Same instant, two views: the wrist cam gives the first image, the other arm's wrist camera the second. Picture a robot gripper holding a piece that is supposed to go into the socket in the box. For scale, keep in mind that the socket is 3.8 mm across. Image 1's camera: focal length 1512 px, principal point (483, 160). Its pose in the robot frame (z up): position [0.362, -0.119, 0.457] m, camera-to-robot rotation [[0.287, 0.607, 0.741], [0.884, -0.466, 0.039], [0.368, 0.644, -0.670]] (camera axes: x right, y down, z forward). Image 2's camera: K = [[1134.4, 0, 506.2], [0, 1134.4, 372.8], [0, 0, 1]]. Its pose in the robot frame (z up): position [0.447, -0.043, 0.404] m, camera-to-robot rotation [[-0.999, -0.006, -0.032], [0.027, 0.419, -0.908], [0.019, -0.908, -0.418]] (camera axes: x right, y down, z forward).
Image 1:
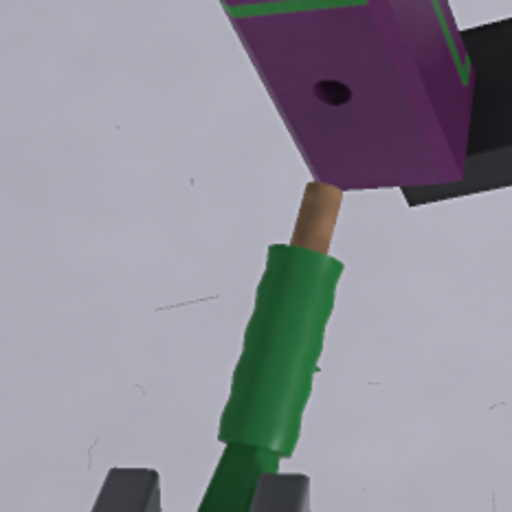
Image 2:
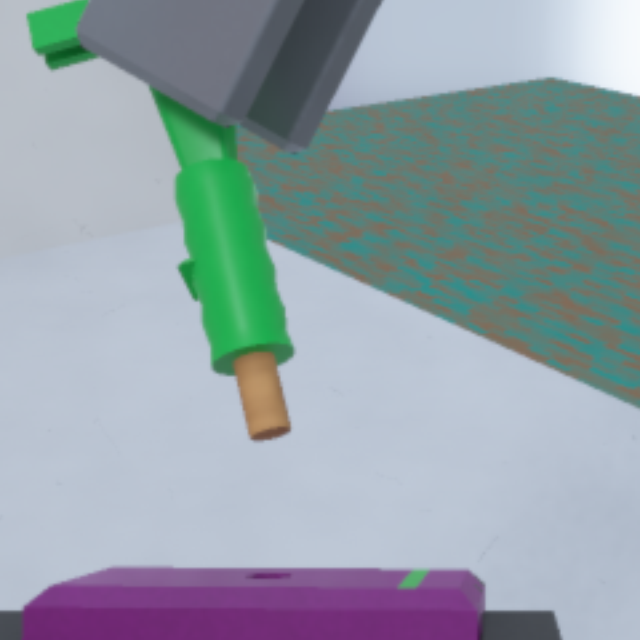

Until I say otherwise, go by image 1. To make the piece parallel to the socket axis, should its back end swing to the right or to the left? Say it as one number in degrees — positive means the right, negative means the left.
4

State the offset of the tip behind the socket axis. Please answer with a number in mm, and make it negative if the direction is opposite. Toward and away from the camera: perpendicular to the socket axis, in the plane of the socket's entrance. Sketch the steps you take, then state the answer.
Image 1: tip at (325, 188), socket at (332, 93)
Image 2: tip at (270, 434), socket at (269, 575)
Let g be the gap along the axis, d the offset away from image 1's camera, and s the offset to the right in image 1
s ≈ 1.1 mm
In image 1 it looks 8.8 mm out along the axis: 0.78 g + 0.63 d = 8.8
In image 2 it looks -0.1 mm across the axis (right is positive): -0.79 d - 0.62 s = -0.1
Solving: g = 11.9 mm, d = -0.7 mm
Answer: -0.7

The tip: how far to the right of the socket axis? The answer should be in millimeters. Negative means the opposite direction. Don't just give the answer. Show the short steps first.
Tip at (325, 188), socket at (332, 93)
Gap along the axis ≈ 12.0 mm
Pushed straight in, it lands at (344, 90)
Its miss has a component of 11.4 px to the right
Scale that way ≈ 10.27 px/mm
Offset = 11.4 / 10.27 = 1.1 mm
Answer: 1.1

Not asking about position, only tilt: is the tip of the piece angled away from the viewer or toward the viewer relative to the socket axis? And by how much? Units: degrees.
toward, 20 deg

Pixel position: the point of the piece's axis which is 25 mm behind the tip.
(252, 453)

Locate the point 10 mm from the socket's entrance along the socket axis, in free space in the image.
(315, 174)

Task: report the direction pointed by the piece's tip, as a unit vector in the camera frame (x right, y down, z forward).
[0.22, -0.92, 0.31]

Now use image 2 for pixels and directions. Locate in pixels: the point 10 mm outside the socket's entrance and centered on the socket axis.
(271, 457)

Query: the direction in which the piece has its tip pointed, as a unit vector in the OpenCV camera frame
[0.27, 0.92, -0.27]

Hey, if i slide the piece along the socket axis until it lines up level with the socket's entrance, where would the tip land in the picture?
(268, 577)
